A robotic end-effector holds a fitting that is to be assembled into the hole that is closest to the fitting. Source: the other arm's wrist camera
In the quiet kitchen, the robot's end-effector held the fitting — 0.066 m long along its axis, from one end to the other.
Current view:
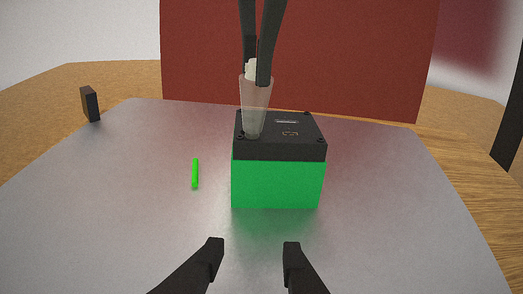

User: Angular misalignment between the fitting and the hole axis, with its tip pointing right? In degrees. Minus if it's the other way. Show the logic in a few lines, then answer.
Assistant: Tip at (252, 136)
30 mm back along its center line: (254, 103)
If it were straight, that would be at (253, 102)
The difference has a component of 0.8 px right
At about 1.24 px/mm, that's 0.8 / 1.24 = 0.6 mm
Its upper end leans asin(0.6 / 30) = 1° that way, so its tip points left
=> -1
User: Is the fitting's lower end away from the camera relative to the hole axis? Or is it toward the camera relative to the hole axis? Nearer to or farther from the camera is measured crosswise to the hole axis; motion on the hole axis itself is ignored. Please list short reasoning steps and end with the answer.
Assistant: Tip at (252, 136), hole at (248, 132)
Gap along the axis ≈ 0.6 mm
Pushed straight in, it lands at (251, 136)
Its miss has a component of 4.4 px toward the camera
Scale that way ≈ 0.5 px/mm
Offset = 4.4 / 0.5 = 8.8 mm
=> toward
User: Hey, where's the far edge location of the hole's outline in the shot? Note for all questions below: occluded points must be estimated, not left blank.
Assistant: (248, 128)
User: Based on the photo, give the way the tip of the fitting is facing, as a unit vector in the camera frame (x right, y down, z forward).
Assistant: [-0.08, 0.85, 0.53]
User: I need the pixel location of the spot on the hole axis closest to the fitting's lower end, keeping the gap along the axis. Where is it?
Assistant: (248, 131)
